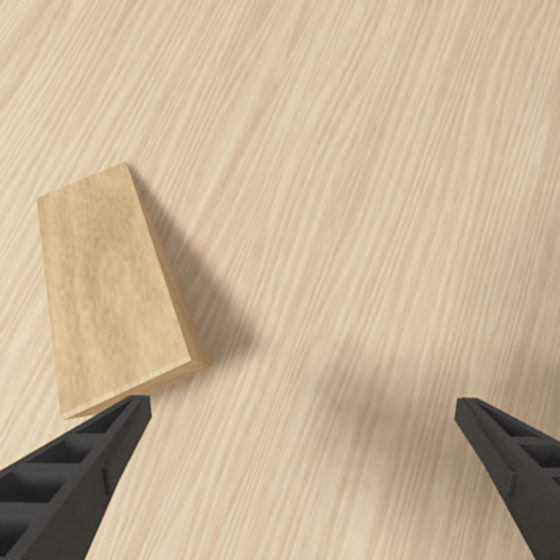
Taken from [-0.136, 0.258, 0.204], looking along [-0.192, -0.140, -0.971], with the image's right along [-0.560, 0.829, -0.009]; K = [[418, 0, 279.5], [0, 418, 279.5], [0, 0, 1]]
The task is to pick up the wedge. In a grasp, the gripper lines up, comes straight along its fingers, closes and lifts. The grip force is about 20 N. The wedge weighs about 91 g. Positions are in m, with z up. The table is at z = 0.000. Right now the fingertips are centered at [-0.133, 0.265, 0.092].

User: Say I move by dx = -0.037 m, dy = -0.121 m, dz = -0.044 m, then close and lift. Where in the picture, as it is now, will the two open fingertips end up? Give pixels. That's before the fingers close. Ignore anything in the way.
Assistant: [10, 155] and [196, 155]

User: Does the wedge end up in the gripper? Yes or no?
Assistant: No

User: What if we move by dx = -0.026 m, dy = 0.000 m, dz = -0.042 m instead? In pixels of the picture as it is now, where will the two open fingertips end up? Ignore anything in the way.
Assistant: [230, 338] and [443, 339]
